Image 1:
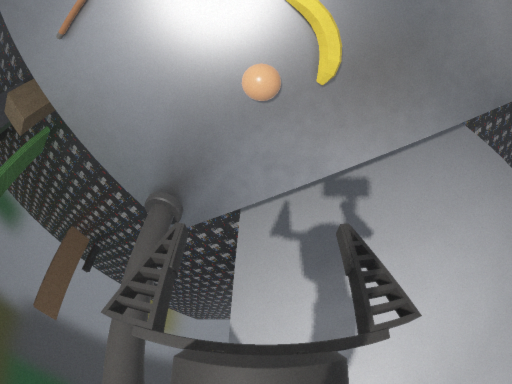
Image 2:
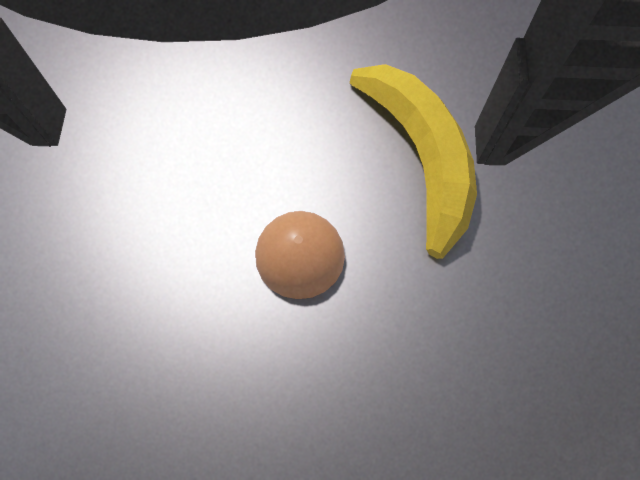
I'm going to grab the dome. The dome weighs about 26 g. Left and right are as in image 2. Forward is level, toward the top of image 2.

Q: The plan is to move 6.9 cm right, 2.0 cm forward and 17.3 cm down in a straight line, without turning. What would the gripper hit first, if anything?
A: Nothing
